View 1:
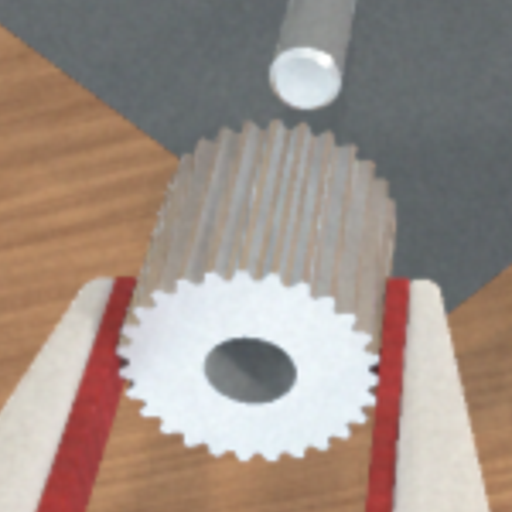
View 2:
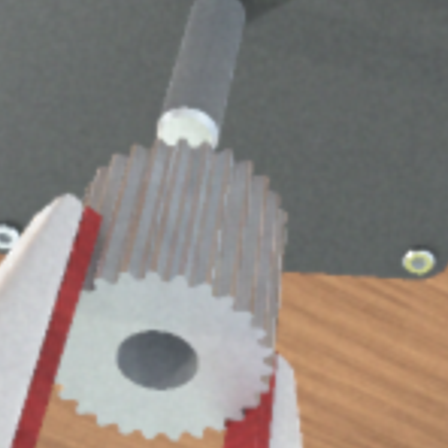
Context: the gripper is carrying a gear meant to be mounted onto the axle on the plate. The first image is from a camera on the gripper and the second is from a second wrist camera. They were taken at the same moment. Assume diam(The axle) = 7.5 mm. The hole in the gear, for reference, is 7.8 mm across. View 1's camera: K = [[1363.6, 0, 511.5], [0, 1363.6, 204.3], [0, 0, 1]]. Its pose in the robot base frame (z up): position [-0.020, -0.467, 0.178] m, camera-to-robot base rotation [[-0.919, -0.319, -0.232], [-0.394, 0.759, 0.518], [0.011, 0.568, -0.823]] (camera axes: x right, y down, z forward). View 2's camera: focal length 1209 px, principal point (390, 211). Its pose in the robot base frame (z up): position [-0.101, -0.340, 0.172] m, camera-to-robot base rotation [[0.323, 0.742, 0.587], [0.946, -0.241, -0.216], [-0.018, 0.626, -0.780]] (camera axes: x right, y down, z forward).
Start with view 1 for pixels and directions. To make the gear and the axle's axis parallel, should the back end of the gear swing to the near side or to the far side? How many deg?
Near side, 2°
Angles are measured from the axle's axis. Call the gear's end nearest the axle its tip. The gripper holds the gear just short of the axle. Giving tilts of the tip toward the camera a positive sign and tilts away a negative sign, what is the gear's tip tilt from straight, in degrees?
+2°
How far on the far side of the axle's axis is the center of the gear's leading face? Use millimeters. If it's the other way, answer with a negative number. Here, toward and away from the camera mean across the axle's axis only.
3.7
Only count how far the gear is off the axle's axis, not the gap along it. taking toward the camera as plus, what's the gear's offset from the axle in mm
-3.7 mm
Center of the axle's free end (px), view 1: (304, 82)
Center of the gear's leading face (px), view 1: (281, 214)
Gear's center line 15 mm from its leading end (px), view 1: (260, 319)
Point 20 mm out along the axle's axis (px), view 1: (279, 187)
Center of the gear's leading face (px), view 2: (185, 221)
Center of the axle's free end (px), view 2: (186, 137)
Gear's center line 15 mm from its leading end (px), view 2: (166, 314)
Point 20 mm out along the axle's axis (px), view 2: (159, 242)
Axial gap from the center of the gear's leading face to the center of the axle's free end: 19.1 mm
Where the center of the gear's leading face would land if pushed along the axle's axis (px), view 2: (209, 121)
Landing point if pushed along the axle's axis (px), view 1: (304, 112)
